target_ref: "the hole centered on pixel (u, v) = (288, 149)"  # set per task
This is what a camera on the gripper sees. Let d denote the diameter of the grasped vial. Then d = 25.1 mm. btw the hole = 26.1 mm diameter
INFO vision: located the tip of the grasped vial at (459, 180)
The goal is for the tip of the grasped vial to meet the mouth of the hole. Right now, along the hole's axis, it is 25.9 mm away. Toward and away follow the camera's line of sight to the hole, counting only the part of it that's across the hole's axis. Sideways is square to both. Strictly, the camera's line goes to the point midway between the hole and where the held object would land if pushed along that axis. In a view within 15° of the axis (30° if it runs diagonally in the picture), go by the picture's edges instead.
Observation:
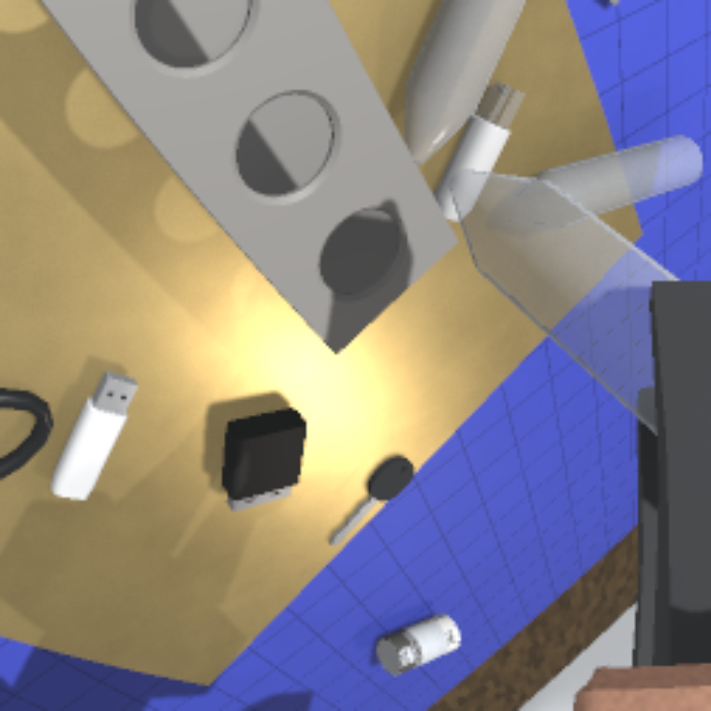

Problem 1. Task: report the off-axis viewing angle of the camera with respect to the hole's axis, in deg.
34°
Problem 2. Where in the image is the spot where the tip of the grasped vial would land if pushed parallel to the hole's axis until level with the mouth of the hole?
(399, 141)
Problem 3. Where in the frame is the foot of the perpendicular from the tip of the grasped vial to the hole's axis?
(342, 192)
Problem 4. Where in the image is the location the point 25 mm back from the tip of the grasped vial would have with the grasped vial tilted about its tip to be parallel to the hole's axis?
(529, 227)
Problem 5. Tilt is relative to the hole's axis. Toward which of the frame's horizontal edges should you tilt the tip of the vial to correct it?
Toward the bottom edge
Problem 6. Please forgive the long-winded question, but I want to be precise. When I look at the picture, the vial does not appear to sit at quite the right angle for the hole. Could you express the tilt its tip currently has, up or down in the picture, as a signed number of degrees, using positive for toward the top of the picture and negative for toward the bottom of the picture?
+5°
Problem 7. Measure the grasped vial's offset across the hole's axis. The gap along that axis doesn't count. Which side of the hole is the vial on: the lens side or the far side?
the far side
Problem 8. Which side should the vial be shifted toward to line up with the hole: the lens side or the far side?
the lens side
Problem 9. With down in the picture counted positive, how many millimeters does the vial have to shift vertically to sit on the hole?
17.5 mm
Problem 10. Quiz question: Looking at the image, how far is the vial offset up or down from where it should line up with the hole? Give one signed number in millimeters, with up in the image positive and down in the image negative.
+17.5 mm
